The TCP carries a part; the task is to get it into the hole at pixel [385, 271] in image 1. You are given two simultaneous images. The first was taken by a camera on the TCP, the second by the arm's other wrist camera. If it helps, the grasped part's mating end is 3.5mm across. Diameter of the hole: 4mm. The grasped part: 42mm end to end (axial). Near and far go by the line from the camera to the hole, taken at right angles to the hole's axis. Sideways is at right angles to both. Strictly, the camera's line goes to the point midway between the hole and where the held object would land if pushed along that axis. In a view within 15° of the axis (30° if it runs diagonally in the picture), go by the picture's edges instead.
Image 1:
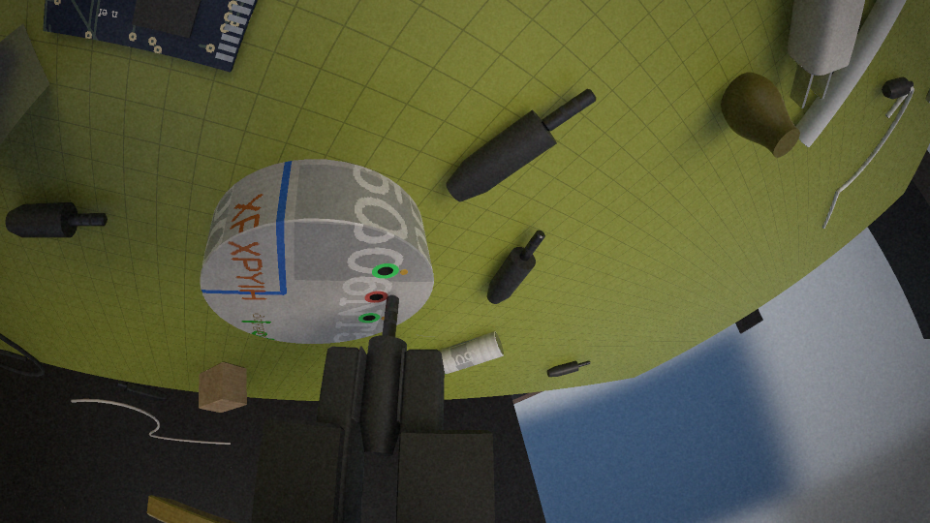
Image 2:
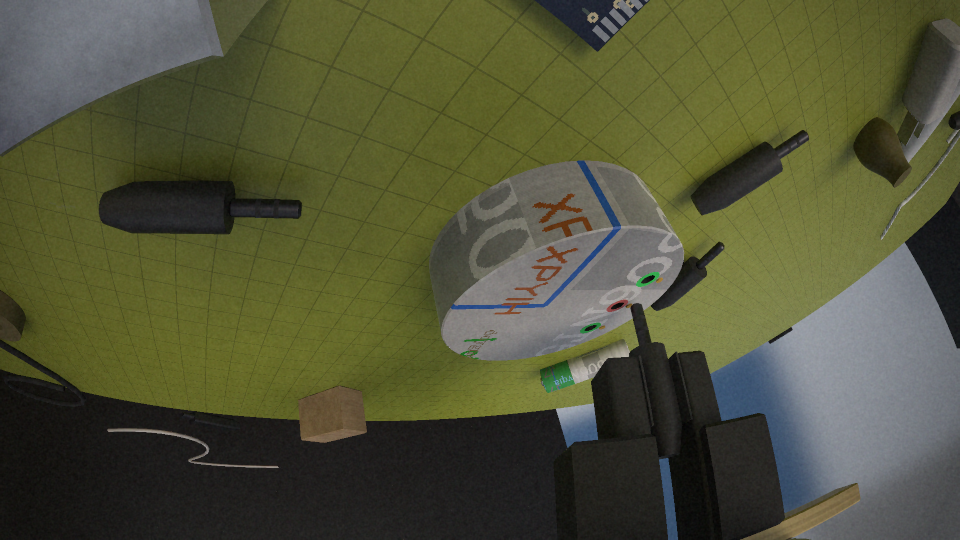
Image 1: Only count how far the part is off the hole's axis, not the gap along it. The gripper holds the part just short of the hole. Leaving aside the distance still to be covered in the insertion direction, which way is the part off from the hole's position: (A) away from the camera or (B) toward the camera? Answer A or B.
A

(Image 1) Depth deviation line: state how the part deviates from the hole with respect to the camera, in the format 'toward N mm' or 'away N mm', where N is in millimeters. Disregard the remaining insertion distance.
away 11.0 mm

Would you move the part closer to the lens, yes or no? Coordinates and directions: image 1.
Yes

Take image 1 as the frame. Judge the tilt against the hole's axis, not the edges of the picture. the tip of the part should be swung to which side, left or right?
left

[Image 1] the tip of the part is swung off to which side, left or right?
right

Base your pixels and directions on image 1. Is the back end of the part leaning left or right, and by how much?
Left, 13°

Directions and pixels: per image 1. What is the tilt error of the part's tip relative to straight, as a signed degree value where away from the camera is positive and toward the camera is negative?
+4°

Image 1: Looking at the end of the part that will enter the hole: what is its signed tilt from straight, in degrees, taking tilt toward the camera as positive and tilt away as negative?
-4°

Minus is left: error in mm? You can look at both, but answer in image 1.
1.1 mm

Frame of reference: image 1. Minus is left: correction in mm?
-1.1 mm

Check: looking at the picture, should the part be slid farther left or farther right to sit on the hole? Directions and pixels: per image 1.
Farther left
